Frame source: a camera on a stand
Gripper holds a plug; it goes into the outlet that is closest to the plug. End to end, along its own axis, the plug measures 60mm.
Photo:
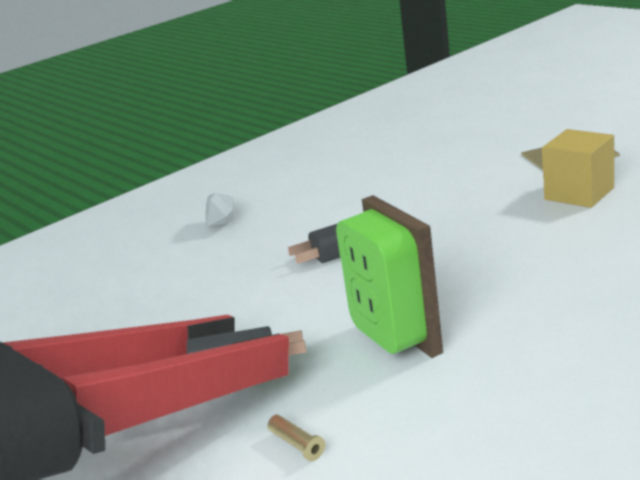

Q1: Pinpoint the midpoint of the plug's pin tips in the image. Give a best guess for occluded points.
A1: [304, 340]
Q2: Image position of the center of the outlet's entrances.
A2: [364, 300]
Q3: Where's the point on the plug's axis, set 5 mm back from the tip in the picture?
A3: [294, 342]
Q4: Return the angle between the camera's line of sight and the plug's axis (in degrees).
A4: 87°
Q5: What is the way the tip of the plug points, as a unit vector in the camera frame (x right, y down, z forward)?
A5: [0.98, -0.16, 0.09]
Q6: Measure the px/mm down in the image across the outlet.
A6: 1.9
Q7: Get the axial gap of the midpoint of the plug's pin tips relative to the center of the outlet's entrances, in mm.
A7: 37.7 mm
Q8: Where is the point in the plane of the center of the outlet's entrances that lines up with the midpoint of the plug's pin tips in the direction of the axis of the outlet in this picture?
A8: [366, 314]
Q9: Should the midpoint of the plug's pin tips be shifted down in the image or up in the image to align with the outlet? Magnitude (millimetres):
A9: Up, 6.9 mm
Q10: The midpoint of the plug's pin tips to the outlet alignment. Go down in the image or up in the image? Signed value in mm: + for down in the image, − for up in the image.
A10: -6.9
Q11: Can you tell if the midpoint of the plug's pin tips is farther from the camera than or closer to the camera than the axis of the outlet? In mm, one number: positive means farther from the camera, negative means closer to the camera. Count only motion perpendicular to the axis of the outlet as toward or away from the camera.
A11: 5.3
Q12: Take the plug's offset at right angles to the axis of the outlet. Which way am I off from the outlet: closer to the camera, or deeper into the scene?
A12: Deeper into the scene.
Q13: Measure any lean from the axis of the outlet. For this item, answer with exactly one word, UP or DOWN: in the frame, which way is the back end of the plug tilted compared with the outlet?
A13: UP
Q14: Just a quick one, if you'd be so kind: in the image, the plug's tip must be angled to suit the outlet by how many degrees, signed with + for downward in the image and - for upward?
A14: -13°
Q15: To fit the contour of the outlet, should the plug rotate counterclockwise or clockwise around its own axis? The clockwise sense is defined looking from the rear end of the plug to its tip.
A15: Clockwise
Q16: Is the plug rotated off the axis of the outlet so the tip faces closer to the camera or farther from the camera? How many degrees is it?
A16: Closer, 16°
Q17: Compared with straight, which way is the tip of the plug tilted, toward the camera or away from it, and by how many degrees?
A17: Toward the camera, 16°
